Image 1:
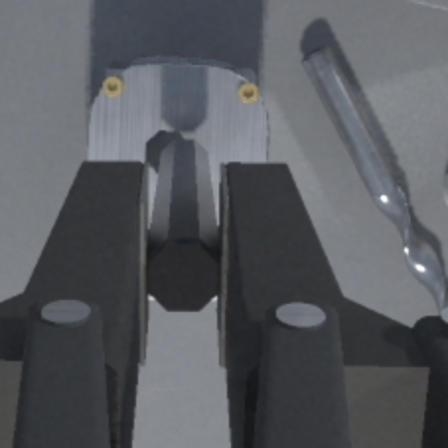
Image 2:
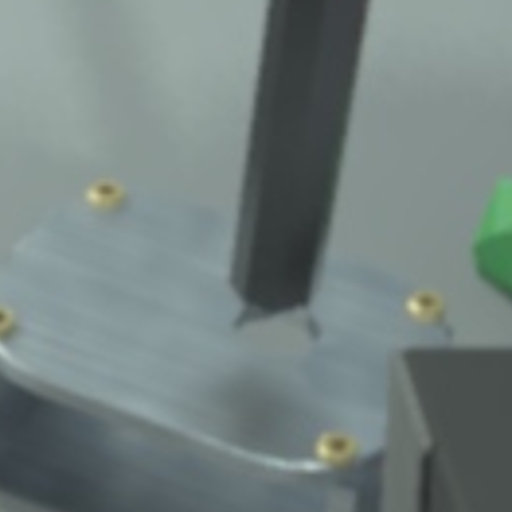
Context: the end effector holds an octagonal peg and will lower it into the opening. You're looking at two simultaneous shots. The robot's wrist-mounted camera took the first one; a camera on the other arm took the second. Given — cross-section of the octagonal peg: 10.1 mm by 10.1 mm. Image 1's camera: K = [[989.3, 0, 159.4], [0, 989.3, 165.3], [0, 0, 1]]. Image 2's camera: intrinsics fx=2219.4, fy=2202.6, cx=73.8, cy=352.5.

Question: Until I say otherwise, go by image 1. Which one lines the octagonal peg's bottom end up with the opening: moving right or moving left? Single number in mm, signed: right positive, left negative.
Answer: -3.8

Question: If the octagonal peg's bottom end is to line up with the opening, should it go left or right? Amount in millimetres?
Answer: 3.8 mm left

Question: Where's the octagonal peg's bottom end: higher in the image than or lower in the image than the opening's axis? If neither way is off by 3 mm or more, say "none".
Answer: none

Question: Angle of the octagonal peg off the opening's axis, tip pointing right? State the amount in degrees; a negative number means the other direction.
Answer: 0
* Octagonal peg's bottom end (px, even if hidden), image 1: [184, 161]
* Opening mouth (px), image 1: [167, 153]
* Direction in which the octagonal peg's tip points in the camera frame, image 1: [0.03, -0.17, 0.98]
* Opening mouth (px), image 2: [277, 328]
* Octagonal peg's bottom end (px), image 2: [273, 288]
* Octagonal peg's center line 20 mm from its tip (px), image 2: [295, 152]
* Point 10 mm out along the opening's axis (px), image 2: [287, 265]
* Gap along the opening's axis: 9.0 mm
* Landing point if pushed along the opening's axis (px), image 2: [264, 345]
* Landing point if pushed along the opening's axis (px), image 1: [184, 154]
